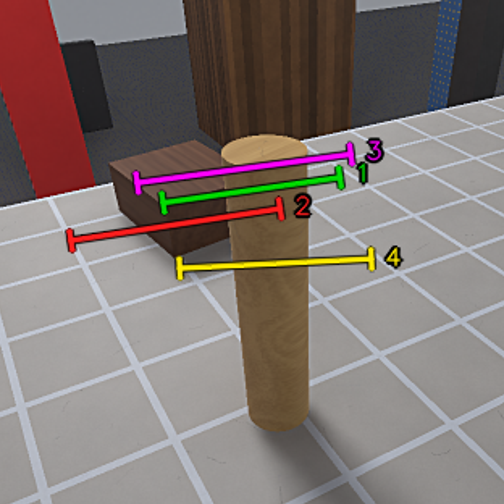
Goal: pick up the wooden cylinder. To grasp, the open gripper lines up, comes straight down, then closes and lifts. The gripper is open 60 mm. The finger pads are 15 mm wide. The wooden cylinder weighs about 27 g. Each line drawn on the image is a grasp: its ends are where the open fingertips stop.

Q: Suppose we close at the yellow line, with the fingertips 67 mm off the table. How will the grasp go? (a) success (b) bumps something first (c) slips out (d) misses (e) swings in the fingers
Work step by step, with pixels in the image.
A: Open fingertips: (179, 268) and (371, 258)
Way in: clear.
The fingers overlap it by 36 mm from their tips.
Width at the pads: 23 mm
Once gripped, the pads press on it head-on.
Weight: about 27 g
Center of mass: (272, 301), 1 mm horizontally from the middle of where it's gripped
The pads can hold that.
Answer: a
